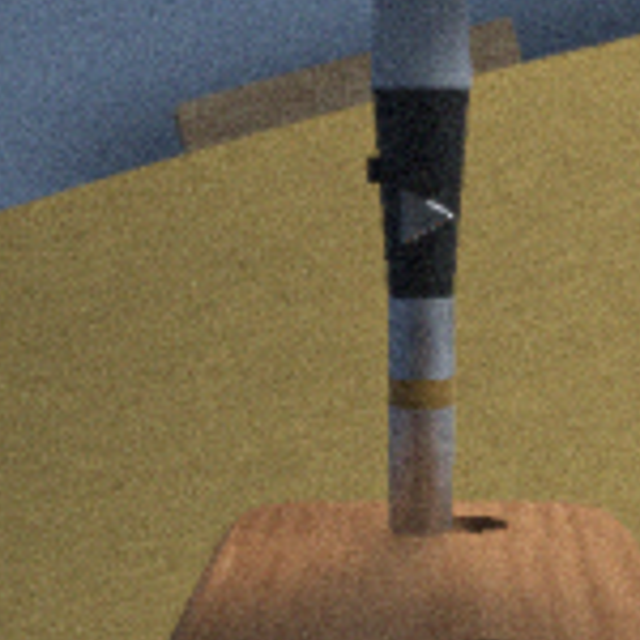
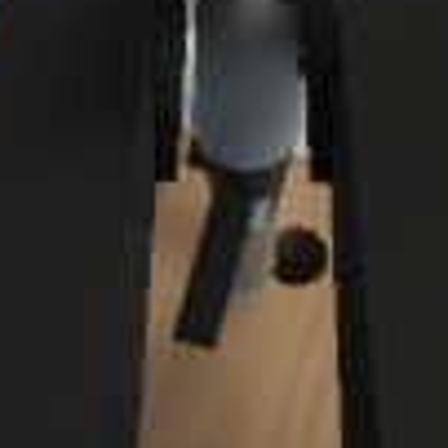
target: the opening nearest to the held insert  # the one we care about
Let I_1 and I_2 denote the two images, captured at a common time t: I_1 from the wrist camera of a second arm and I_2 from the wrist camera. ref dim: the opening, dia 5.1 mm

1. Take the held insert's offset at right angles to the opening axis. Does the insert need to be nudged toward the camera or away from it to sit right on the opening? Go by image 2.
Away from it
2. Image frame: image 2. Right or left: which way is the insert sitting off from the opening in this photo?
left
